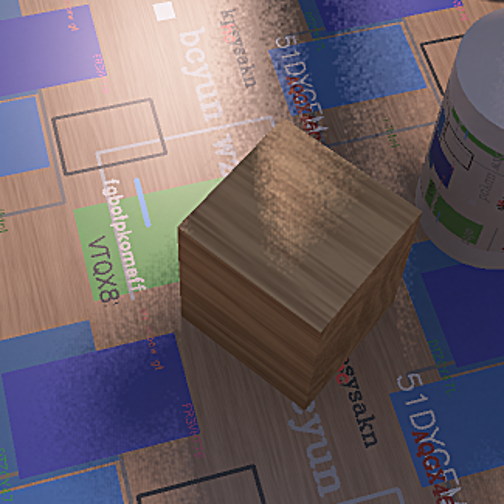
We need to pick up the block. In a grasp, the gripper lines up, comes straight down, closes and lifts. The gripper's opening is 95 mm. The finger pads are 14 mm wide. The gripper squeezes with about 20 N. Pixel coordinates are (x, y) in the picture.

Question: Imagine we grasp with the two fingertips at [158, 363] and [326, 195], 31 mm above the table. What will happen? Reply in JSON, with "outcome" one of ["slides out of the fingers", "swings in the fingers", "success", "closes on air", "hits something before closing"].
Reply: {"outcome": "success"}
